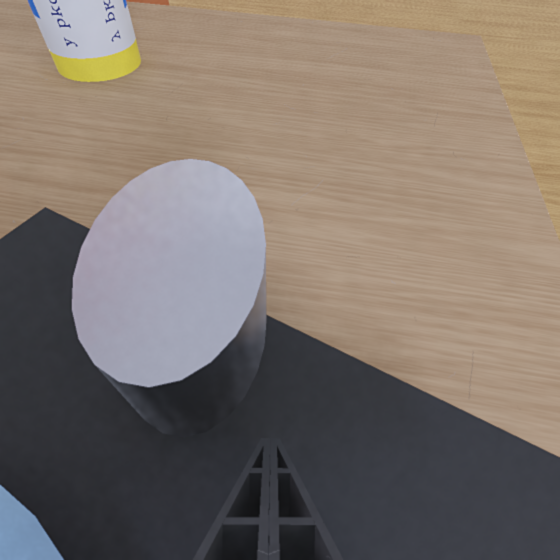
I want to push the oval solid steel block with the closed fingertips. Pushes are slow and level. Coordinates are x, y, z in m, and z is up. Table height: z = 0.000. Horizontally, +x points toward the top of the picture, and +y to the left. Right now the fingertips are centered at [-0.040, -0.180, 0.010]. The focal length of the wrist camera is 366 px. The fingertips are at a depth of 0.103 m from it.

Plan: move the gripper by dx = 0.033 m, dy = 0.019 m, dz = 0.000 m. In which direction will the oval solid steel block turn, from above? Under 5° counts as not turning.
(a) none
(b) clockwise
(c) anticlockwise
a

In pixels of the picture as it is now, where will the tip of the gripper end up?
[215, 346]

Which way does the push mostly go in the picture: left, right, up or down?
up

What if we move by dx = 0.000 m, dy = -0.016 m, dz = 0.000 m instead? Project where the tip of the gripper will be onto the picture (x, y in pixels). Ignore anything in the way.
[325, 453]

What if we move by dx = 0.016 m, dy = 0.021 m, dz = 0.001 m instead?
[201, 395]

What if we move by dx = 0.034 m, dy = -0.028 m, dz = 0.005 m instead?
[356, 337]

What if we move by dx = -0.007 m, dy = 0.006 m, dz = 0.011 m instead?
[246, 474]

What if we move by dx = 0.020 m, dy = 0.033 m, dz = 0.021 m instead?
[147, 354]
